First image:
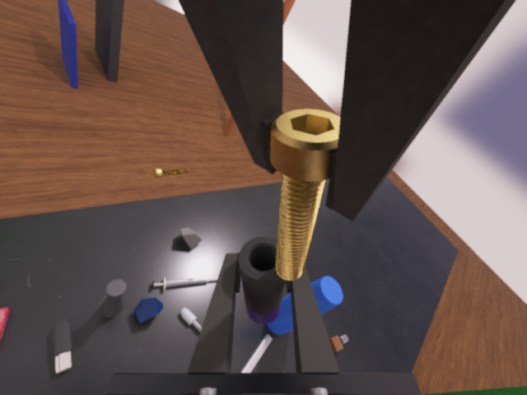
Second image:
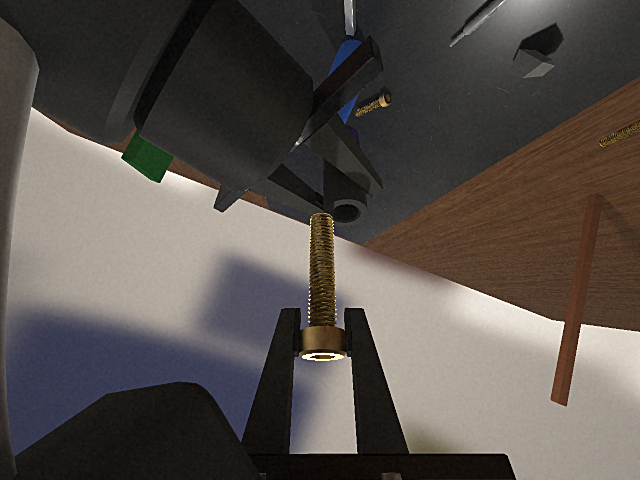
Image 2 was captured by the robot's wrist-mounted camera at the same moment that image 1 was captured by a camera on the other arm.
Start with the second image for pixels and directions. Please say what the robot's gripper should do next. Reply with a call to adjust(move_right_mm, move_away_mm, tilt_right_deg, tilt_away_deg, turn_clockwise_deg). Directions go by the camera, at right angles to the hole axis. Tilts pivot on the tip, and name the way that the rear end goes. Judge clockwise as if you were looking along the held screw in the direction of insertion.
adjust(12.3, -2.9, 0, 0, 0)
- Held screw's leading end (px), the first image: (289, 268)
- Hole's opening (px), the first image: (263, 256)
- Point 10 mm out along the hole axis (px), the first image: (263, 244)
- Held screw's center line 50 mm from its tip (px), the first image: (302, 180)
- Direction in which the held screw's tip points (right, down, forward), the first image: [0.00, 0.72, 0.70]
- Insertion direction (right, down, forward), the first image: [0.00, 0.72, 0.70]
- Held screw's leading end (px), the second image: (321, 218)
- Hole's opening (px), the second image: (345, 213)
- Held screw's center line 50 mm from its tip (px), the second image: (322, 313)
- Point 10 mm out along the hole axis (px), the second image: (346, 230)
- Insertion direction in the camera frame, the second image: [0.00, -0.84, 0.54]
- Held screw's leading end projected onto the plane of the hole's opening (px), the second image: (321, 218)
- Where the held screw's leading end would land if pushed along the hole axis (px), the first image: (289, 268)
